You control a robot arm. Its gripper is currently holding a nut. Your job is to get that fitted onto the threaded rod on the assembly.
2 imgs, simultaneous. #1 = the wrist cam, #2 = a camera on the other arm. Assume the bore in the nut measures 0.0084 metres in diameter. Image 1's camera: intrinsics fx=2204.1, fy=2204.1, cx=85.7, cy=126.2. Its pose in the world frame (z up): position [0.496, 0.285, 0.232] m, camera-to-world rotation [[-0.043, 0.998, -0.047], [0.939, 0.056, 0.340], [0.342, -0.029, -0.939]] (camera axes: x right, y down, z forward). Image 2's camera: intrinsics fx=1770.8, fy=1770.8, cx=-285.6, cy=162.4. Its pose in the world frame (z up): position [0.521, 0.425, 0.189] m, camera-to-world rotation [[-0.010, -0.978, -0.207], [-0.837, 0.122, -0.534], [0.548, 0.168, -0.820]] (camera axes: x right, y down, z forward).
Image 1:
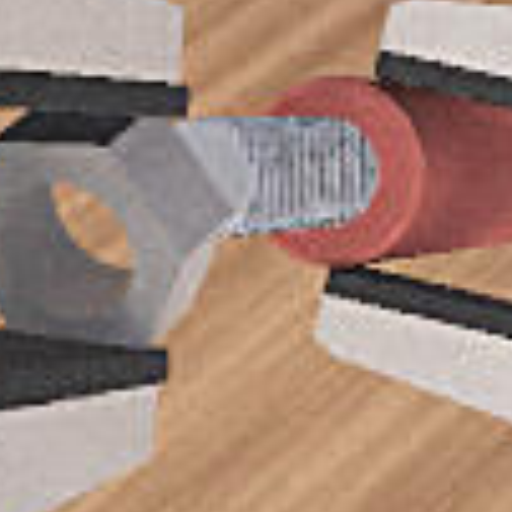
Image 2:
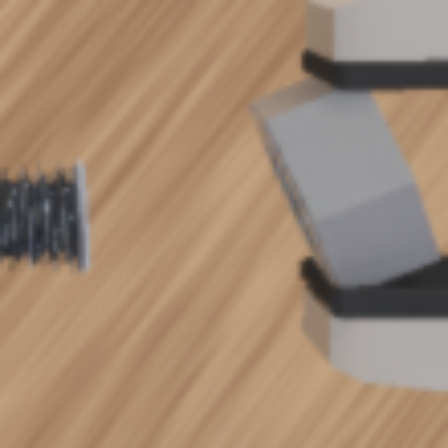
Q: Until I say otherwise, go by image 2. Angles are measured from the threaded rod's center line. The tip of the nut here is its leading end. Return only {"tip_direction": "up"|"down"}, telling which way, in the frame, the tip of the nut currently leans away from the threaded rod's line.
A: {"tip_direction": "down"}

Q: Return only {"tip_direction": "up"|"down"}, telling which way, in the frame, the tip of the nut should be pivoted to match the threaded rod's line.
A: {"tip_direction": "up"}

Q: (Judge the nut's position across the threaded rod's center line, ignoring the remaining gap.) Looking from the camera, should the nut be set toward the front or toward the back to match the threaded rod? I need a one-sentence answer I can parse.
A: It should be set toward the back.

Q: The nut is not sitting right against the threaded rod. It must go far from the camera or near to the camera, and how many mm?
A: Far from the camera, by 1.6 mm.

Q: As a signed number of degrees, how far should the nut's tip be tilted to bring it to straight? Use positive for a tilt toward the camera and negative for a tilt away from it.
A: +6°

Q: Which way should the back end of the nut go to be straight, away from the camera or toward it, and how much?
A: Away from the camera, 6 degrees.
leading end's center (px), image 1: x=118, y=202
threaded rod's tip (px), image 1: x=197, y=178
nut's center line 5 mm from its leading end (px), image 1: x=79, y=237
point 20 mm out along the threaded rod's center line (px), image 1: x=41, y=185
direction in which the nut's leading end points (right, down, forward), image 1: [0.45, -0.37, 0.82]
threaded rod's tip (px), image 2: x=85, y=217
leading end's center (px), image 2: x=291, y=199
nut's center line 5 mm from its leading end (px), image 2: x=364, y=169
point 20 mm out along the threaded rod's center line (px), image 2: x=388, y=206
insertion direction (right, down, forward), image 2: [-0.99, 0.04, 0.15]
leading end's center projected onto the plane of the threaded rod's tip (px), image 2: x=86, y=206
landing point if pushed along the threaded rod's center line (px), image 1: x=217, y=196

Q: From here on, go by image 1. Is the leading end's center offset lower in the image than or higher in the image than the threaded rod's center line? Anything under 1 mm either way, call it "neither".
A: lower
